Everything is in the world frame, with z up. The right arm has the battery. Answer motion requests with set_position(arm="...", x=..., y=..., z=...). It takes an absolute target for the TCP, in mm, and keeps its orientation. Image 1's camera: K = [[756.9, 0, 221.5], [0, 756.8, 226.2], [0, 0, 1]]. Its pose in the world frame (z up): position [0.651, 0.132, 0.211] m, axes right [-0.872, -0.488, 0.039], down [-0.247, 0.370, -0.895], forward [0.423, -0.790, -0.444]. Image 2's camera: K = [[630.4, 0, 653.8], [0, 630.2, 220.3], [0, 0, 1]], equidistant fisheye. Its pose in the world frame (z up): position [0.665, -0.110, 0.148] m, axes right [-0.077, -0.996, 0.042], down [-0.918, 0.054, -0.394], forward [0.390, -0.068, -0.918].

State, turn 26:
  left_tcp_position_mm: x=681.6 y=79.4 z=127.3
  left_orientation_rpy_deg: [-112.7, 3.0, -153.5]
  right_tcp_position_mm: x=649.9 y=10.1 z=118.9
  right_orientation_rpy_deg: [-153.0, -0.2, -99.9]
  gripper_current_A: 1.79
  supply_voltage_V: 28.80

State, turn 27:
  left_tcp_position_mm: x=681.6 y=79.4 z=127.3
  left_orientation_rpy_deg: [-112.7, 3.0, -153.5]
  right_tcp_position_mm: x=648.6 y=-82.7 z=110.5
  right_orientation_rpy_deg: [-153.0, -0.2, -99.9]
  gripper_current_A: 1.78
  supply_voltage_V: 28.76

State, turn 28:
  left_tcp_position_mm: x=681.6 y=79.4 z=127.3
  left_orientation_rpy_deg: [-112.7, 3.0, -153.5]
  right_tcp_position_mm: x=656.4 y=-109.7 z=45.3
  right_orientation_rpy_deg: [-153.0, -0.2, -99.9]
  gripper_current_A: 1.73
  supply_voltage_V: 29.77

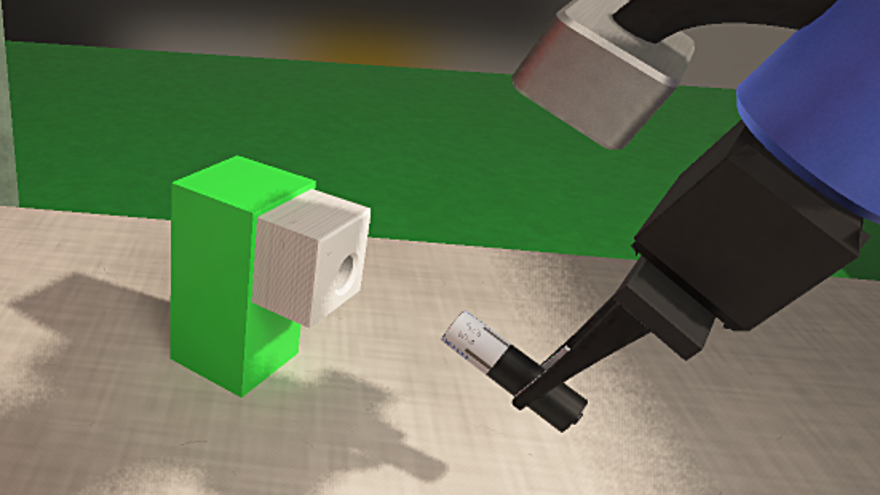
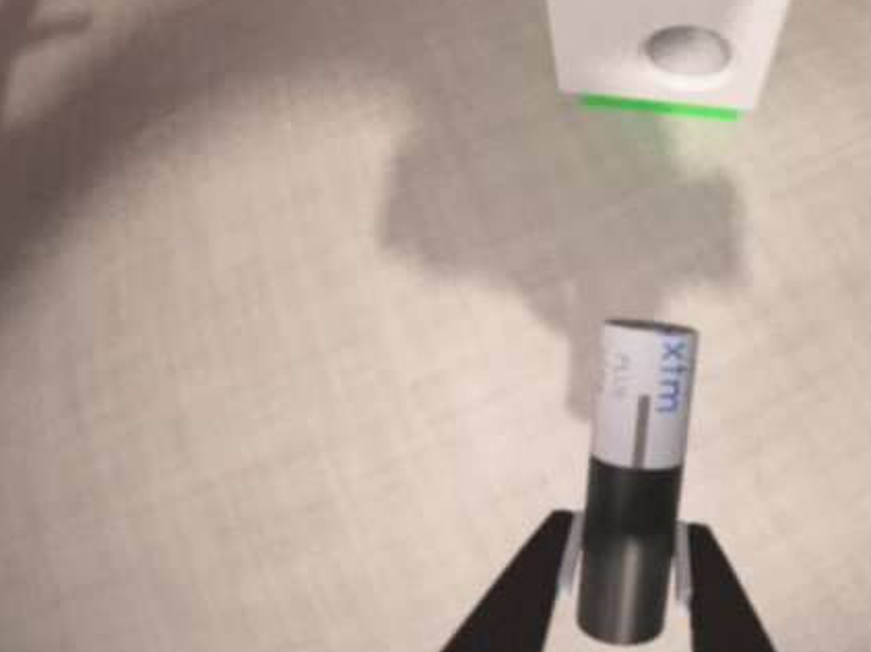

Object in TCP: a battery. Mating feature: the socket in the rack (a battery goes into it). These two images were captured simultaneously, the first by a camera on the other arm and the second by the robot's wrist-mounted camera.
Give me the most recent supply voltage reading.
29.77 V
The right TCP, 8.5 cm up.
set_position(arm="right", x=656.4, y=-109.7, z=130.3)
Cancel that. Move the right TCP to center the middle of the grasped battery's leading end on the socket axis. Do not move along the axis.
set_position(arm="right", x=656.1, y=-111.6, z=47.7)
